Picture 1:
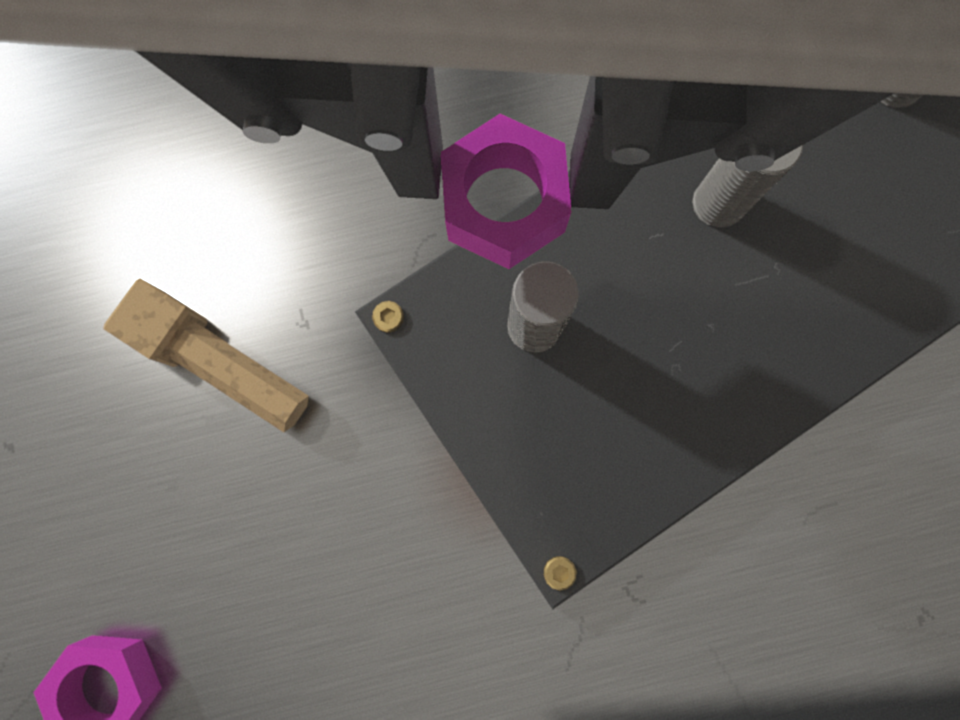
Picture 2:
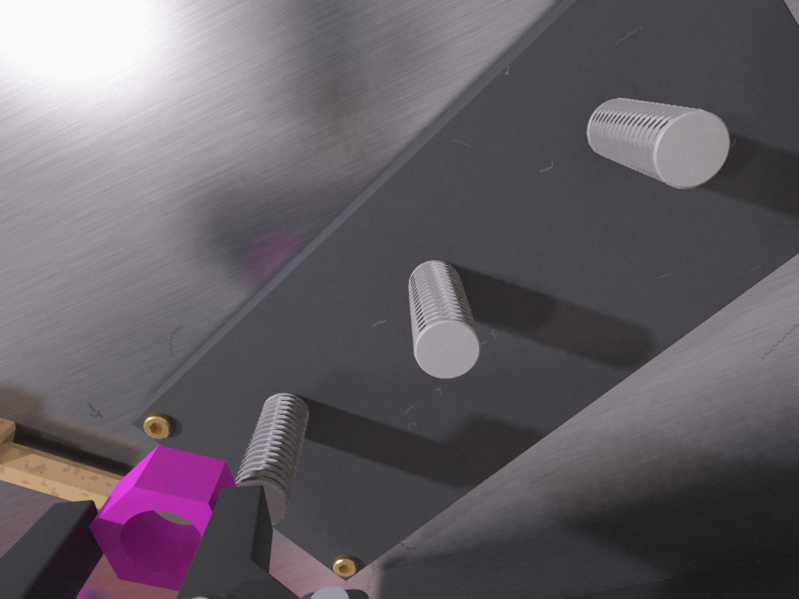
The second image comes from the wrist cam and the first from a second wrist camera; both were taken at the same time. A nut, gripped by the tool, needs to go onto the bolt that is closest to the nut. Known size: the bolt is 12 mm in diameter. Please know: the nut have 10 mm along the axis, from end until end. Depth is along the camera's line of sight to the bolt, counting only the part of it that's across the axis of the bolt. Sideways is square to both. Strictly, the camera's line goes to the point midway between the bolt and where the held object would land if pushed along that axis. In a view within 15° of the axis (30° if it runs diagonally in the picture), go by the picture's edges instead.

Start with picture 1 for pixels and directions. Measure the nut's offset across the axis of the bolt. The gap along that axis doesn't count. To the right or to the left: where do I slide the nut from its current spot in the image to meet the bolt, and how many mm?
To the right, 10 mm
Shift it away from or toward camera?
Toward
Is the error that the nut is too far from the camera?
Yes
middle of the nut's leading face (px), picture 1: [504, 204]
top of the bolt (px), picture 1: [545, 292]
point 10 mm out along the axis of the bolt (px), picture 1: [550, 279]
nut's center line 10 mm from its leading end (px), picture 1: [505, 182]
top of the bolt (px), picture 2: [258, 506]
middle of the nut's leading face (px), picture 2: [184, 496]
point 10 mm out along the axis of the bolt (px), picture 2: [246, 546]
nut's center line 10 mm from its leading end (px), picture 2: [162, 541]
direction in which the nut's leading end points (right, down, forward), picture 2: [-0.01, -0.38, 0.93]
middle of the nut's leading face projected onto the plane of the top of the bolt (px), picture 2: [201, 459]
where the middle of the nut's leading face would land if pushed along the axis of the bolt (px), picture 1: [502, 223]
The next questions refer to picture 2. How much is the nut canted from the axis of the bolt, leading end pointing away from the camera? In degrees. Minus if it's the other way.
0
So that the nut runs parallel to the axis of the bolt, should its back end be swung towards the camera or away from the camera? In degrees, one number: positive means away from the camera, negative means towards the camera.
0
